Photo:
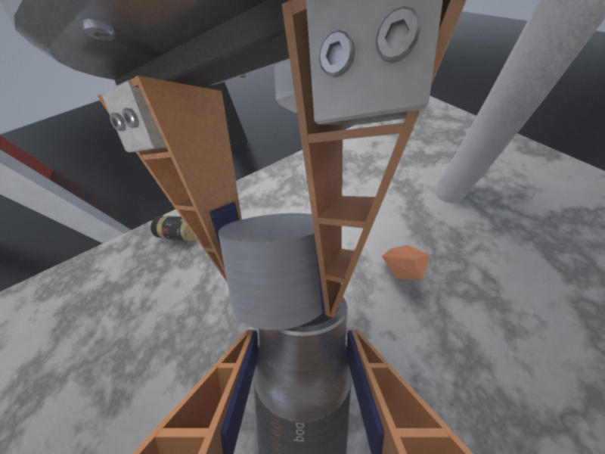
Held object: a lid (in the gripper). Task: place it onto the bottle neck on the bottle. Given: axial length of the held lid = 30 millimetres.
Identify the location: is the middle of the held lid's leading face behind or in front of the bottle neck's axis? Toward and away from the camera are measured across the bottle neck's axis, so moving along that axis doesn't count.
Behind

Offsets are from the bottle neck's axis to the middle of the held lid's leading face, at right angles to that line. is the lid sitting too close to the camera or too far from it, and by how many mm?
too far from the camera, 3 mm

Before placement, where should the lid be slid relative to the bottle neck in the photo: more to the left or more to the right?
It should be slid more to the right.

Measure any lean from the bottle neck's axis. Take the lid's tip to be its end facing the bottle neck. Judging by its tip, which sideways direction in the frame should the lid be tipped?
Left

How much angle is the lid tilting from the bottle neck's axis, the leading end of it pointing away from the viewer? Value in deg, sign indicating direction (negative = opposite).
2

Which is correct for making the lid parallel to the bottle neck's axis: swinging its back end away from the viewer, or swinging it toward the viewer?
Away
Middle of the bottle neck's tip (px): [302, 300]
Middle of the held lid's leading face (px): [283, 293]
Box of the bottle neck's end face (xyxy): [259, 280, 345, 331]
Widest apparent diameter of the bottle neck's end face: 87 px
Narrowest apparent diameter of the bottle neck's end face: 52 px
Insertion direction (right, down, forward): [0.00, 0.98, 0.22]
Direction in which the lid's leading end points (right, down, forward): [0.06, 0.96, 0.26]
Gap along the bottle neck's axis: 2 mm
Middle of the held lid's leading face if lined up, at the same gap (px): [302, 297]
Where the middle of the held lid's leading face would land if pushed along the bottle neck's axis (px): [283, 296]
